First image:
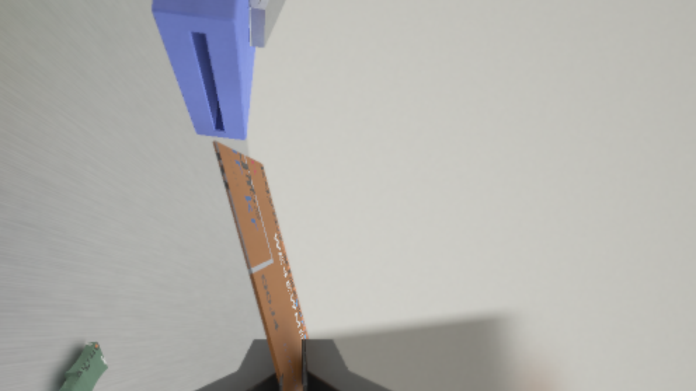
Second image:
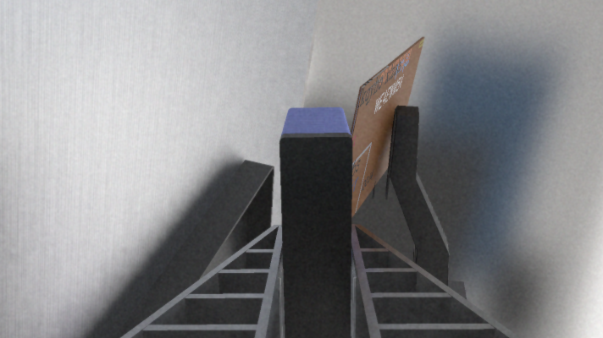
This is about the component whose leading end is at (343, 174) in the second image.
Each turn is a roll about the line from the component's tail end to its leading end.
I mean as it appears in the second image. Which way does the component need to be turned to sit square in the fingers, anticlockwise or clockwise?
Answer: anticlockwise
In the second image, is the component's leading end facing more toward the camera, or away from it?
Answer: toward
